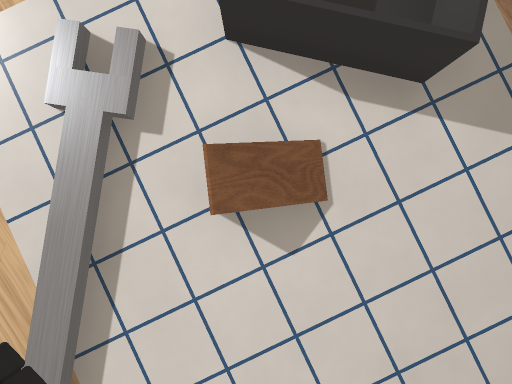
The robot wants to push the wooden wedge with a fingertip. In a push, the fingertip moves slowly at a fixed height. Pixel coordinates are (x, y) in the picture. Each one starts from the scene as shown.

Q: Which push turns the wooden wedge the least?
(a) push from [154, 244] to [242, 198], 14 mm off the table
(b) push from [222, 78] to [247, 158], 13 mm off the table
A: (b)

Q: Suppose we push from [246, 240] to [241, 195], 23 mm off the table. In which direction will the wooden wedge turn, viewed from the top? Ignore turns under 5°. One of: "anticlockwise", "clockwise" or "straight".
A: clockwise

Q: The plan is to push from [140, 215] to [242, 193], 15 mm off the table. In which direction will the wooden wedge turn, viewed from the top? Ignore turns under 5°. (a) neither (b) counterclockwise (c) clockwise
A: b
